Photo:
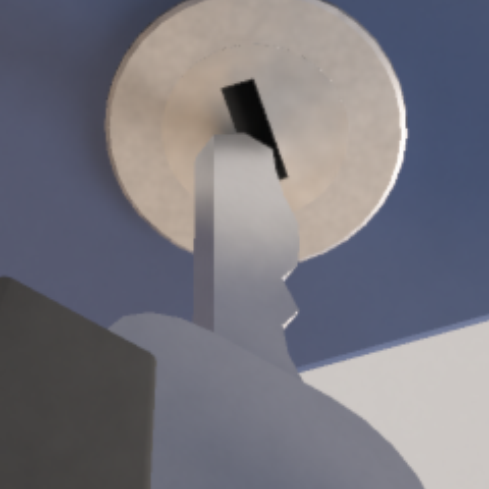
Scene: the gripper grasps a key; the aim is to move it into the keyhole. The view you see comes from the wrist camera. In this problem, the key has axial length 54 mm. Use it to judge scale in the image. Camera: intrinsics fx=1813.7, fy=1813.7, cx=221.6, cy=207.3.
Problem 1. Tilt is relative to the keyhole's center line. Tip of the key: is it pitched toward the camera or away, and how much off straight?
Toward, 9°

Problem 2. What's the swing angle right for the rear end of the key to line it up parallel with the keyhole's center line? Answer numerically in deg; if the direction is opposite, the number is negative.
-4

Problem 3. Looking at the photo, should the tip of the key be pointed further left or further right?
It should be pointed further right.

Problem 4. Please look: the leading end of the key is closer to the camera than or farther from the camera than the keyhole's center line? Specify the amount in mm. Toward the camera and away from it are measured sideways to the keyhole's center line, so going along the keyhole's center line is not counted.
Farther, 1.5 mm

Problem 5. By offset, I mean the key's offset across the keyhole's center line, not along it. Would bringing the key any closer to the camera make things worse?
No

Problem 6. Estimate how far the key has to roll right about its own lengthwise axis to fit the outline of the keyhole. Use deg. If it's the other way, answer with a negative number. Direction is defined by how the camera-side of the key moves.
+36
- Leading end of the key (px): (249, 153)
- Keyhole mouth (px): (254, 133)
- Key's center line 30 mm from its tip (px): (258, 396)
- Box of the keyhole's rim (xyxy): [220, 77, 288, 187]
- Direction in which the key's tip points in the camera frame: [-0.01, -0.54, 0.84]

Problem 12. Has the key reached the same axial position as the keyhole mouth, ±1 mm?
Yes
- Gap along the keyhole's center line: 0.4 mm
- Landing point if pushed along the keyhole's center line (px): (249, 150)
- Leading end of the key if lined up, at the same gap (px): (254, 135)
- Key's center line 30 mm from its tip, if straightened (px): (233, 332)
